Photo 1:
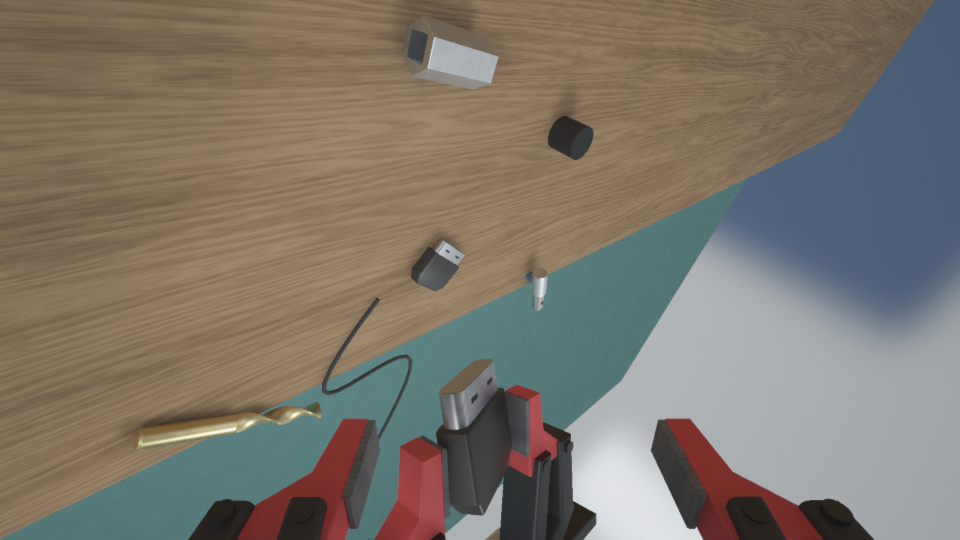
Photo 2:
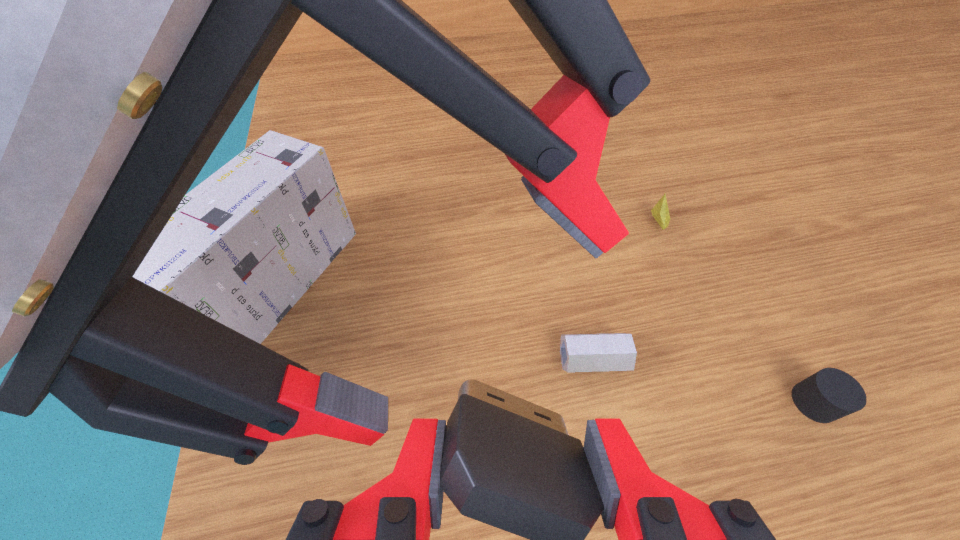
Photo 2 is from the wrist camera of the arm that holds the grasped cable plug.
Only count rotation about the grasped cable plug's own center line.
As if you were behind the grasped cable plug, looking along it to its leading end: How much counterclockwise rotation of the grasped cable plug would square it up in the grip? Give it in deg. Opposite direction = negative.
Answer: 25
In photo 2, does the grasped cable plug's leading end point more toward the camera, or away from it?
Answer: away
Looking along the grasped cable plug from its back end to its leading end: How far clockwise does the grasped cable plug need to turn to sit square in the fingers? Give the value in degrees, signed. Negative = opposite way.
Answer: -25
